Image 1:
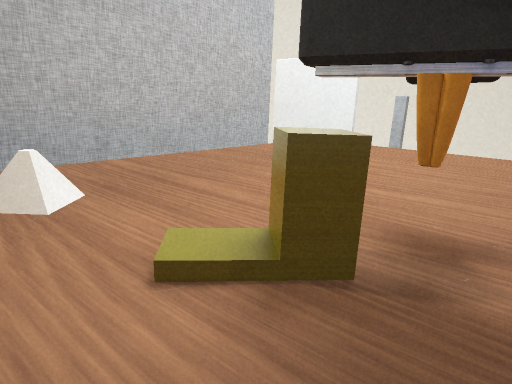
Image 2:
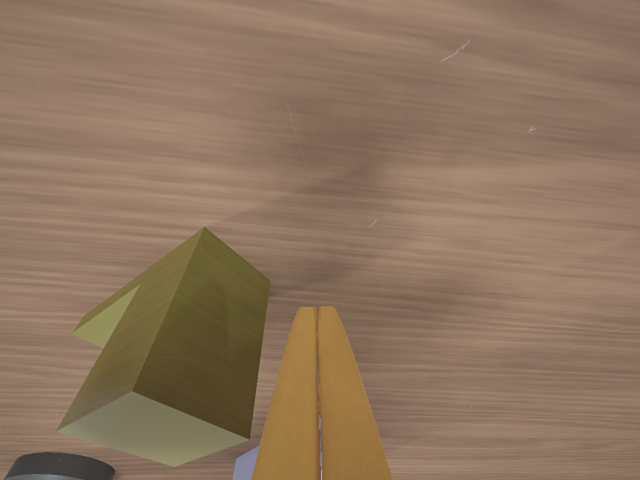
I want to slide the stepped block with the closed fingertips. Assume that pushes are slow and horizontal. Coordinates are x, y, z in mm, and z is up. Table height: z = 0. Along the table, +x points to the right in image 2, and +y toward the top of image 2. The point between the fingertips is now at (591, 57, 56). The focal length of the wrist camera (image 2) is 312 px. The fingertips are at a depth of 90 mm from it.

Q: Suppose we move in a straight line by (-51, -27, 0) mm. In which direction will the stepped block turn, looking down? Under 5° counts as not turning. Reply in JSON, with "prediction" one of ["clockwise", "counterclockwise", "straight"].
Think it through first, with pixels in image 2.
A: The push goes from (316, 313) to (167, 368).
In image 2, it goes mostly left.
The center of mass is at (180, 333). Projected to the push's height, it's at (157, 392).
The push's line passes above the center of mass.
Pushing left, above the center of mass, turns it counterclockwise.
Answer: {"prediction": "counterclockwise"}
